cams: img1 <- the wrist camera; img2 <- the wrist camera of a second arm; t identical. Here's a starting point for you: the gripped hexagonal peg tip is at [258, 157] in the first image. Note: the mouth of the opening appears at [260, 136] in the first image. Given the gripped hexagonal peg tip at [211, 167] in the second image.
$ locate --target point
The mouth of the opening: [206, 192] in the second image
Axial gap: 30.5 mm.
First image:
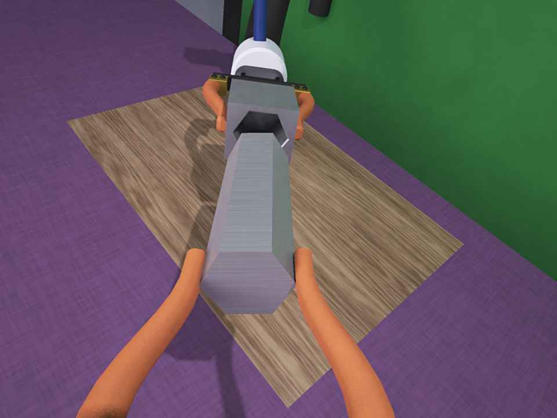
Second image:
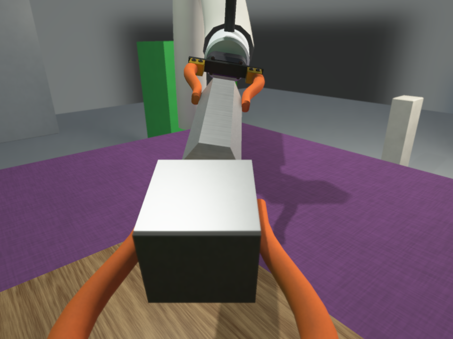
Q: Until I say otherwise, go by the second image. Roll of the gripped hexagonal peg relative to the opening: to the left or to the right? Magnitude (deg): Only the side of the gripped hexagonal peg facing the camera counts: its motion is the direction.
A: Right, 8°
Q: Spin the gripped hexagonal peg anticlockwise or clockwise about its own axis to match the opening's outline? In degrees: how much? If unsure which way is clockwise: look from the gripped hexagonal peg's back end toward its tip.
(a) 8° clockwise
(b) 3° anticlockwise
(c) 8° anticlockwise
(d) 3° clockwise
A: a
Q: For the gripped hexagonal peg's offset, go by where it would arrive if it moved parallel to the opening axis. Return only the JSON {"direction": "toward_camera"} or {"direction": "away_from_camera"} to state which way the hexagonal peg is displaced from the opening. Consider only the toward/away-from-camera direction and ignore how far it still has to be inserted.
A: {"direction": "away_from_camera"}
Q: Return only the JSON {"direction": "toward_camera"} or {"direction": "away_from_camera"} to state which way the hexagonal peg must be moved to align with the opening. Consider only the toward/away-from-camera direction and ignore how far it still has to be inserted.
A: {"direction": "toward_camera"}
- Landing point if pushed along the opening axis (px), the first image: [257, 138]
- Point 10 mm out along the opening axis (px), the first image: [260, 142]
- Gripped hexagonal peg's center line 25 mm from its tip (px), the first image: [256, 175]
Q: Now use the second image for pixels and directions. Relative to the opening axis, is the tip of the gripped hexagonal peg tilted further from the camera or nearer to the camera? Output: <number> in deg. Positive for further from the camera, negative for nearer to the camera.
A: 2
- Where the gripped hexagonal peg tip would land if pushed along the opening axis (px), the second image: [209, 195]
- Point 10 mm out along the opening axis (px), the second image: [207, 182]
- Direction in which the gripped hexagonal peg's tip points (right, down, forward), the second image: [-0.04, 0.59, -0.81]
